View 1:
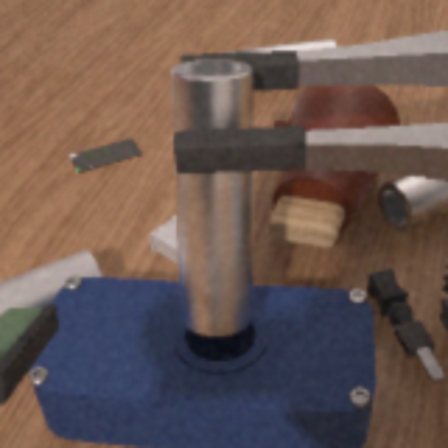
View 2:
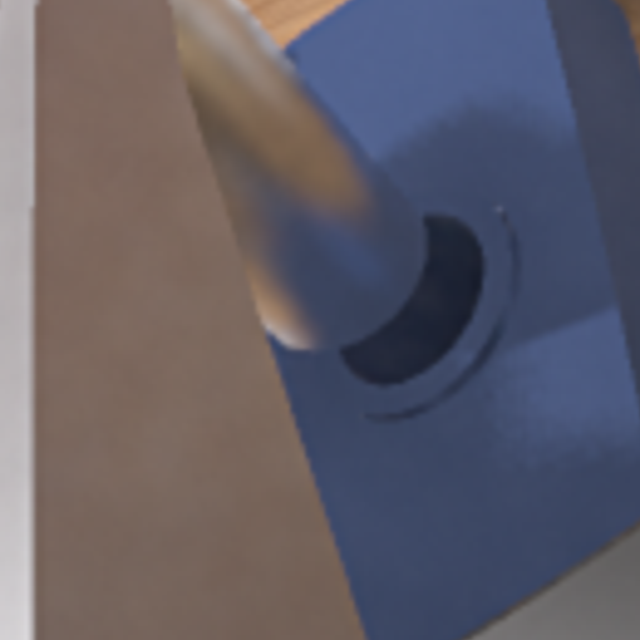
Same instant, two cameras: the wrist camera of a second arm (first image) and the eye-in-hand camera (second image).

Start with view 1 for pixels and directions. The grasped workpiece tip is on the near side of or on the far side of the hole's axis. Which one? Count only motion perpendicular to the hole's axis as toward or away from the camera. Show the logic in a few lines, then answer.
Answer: View 1: tip at [217, 316], hole at [220, 334]
View 2: tip at [341, 268], hole at [408, 298]
Let g be the gap along the axis, d the offset away from view 1's camera, and s the offset to the right in view 1
s ≈ -0.7 mm
In view 1 it looks 6.3 mm out along the axis: 0.68 g + 0.73 d = 6.3
In view 2 it looks 9.3 mm out along the axis: 0.75 g - 0.34 d - 0.57 s = 9.3
Solving: g = 11.1 mm, d = -1.7 mm
=> near side
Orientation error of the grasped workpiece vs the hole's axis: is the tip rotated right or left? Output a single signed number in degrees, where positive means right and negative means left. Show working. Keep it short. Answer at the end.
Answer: Tip at [217, 316]
50 mm back along its center line: [213, 175]
If it were straight, that would be at [208, 194]
The difference has a component of 6.1 px right
At about 3.37 px/mm, that's 6.1 / 3.37 = 1.8 mm
Its tail end leans asin(1.8 / 50) = 2° that way, so its tip points left
=> -2
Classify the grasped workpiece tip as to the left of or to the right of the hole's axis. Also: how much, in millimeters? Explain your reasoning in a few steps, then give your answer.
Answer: Tip at [217, 316], hole at [220, 334]
Gap along the axis ≈ 11.1 mm
Pushed straight in, it lands at [218, 338]
Its miss has a component of 2.1 px left
Scale that way ≈ 2.91 px/mm
Offset = 2.1 / 2.91 = 0.7 mm
=> left, 0.7 mm
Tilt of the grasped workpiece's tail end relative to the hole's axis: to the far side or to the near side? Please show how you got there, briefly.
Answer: Tip at [217, 316]
50 mm back along its center line: [213, 175]
If it were straight, that would be at [208, 194]
The difference has a component of 22.3 px to the far side
At about 1.95 px/mm, that's 22.3 / 1.95 = 11.4 mm
Its tail end leans asin(11.4 / 50) = 13° that way, so its tip points to the near side
=> far side
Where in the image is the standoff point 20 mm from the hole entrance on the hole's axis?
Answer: [217, 293]
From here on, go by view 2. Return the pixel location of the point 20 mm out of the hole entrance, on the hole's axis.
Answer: [304, 235]
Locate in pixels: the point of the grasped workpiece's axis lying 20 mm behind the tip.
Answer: [261, 183]
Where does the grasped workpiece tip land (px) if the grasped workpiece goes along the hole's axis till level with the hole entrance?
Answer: [397, 301]
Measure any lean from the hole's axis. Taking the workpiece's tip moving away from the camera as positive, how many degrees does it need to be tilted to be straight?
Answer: -9°
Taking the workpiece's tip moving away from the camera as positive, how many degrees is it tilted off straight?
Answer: 9°
